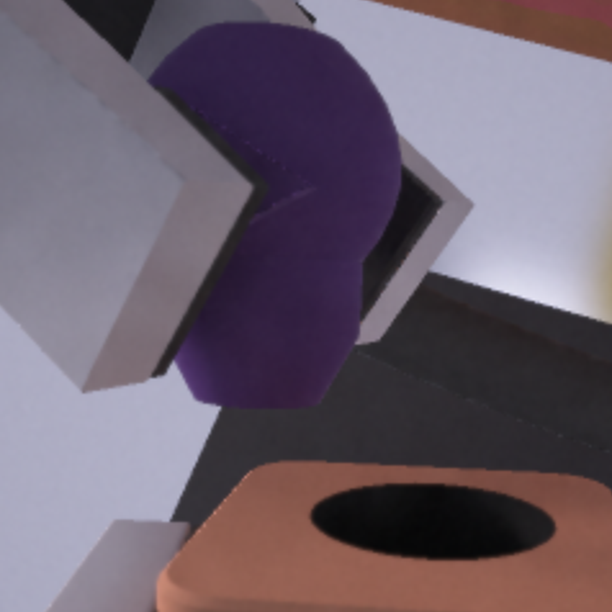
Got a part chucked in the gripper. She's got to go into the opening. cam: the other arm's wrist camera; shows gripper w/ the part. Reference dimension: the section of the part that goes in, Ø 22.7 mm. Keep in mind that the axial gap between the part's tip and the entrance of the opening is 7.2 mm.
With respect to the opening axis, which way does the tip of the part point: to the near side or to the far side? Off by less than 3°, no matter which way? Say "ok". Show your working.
If it were straight, the part would be seen about 80° from end-on
It's seen about 82° from end-on
Its tail end leans 82 - 80 = 2° to the far side, so its tip points to the near side
So: ok

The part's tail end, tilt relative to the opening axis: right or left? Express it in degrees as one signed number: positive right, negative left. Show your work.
Tip at [257, 399]
30 mm back along its center line: [266, 127]
If it were straight, that would be at [257, 125]
The difference has a component of 7.7 px right
At about 9.24 px/mm, that's 7.7 / 9.24 = 0.8 mm
Its tail end leans asin(0.8 / 30) = 2° that way, so its tip points left
So: +2

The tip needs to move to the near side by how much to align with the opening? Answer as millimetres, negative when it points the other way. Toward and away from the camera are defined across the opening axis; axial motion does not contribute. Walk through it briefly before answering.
Tip at [257, 399], opening at [431, 516]
Gap along the axis ≈ 7.2 mm
Pushed straight in, it lands at [257, 460]
Its miss has a component of 52.7 px to the far side
Scale that way ≈ 2.63 px/mm
Offset = 52.7 / 2.63 = 20.0 mm
So: +20.0

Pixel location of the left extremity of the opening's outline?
[310, 514]

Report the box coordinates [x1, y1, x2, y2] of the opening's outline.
[310, 482, 556, 560]

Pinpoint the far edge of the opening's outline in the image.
[420, 482]

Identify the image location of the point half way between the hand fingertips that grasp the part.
[310, 283]

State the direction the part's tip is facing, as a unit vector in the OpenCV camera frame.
[-0.05, 0.99, 0.16]

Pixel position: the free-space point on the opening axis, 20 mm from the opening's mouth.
[440, 302]

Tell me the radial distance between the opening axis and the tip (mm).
27.1
